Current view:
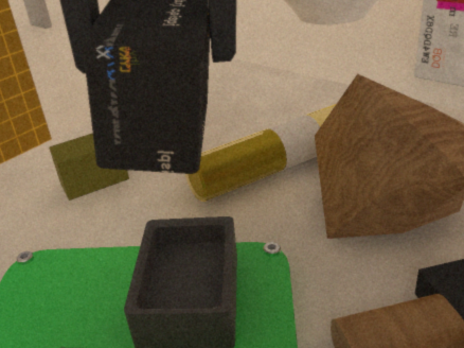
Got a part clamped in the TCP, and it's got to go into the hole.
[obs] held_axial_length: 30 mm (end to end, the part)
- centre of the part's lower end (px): (157, 130)

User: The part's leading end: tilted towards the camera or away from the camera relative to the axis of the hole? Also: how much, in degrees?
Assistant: away, 5.0 degrees

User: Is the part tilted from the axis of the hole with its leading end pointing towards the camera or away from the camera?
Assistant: away

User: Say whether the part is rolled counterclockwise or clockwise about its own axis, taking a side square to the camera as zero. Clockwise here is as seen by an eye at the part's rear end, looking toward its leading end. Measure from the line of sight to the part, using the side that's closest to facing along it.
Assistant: clockwise
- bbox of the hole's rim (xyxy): [133, 221, 225, 306]
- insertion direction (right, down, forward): [0.12, 0.84, 0.54]
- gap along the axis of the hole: 47 mm

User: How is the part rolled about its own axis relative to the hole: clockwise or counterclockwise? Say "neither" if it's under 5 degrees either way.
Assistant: neither
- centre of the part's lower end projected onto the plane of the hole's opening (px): (182, 267)
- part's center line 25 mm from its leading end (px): (154, 35)

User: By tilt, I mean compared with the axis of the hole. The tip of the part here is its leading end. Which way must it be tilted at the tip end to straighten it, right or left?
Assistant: right

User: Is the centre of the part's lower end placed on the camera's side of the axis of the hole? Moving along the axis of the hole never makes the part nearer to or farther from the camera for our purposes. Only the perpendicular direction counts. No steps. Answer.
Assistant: yes

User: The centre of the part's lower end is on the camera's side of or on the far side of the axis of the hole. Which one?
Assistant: camera's side

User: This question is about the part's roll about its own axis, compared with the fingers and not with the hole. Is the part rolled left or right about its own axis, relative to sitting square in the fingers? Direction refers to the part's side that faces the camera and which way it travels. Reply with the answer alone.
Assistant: left
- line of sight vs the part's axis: 58.3 degrees
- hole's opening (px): (183, 260)
